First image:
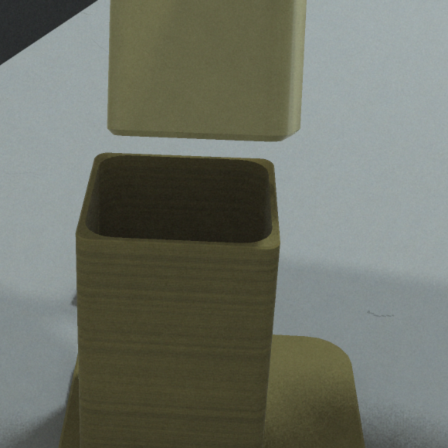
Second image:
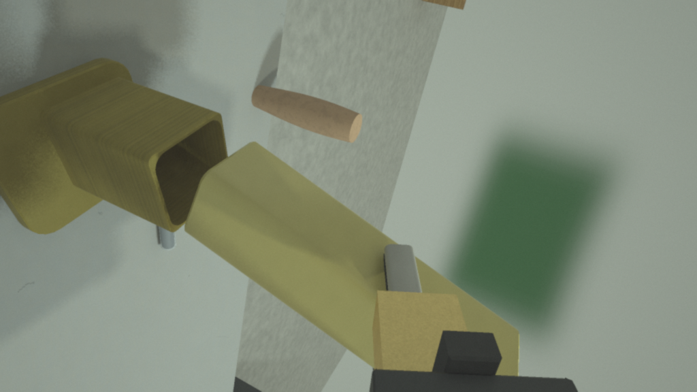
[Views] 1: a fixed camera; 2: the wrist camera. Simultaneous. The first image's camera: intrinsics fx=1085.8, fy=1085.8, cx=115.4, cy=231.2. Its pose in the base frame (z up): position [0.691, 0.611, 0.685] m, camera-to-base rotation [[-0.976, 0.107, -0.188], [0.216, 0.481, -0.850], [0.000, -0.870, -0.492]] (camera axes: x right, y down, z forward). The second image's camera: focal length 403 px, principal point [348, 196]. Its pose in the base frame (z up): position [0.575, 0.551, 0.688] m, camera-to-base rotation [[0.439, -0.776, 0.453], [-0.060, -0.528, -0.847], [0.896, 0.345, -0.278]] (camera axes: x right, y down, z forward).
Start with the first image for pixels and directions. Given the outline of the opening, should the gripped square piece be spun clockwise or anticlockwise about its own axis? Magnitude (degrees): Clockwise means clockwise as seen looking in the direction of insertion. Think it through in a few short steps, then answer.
Across its tip, its midline runs from [129, 131] to [288, 137]
Matched to the opening, that would run from [127, 131] to [288, 136]
So it's rolled about 10° clockwise
So: Anticlockwise, 10°

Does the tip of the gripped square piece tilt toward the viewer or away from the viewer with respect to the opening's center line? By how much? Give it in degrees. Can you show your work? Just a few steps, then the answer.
If it were straight, the gripped square piece would be seen about 66° from end-on
It's seen about 87° from end-on
Its rear end leans 87 - 66 = 21° away from the viewer, so its tip points toward the viewer
So: Toward, 21°

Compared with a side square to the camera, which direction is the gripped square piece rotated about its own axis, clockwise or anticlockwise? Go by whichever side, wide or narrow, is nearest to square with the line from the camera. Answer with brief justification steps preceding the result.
Across its tip, its midline runs from [129, 131] to [288, 137]
Square to the camera, that would run from [127, 131] to [288, 136]
So it's rolled about 10° clockwise
So: Clockwise

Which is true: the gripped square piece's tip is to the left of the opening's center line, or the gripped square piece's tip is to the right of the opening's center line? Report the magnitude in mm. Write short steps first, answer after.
Tip at [207, 134], opening at [180, 195]
Gap along the axis ≈ 16.8 mm
Pushed straight in, it lands at [203, 207]
Its miss has a component of 23.8 px to the right
Scale that way ≈ 4.75 px/mm
Offset = 23.8 / 4.75 = 5.0 mm
So: Right, 5.0 mm

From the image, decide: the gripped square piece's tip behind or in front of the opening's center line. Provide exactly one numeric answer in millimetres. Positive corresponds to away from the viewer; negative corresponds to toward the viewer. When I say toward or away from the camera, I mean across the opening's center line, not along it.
-4.9

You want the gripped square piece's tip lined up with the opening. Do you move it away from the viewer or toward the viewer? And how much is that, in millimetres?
Away, 4.9 mm
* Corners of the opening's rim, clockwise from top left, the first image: [101, 154], [267, 160], [273, 244], [81, 235]
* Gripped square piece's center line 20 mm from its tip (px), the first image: [211, 33]
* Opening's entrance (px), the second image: [196, 173]
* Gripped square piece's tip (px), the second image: [219, 184]
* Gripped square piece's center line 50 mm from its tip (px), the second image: [319, 256]
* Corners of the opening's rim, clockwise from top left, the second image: [151, 160], [219, 115], [230, 182], [173, 231]
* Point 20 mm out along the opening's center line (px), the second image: [234, 188]
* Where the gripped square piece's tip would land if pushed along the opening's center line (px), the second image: [186, 170]
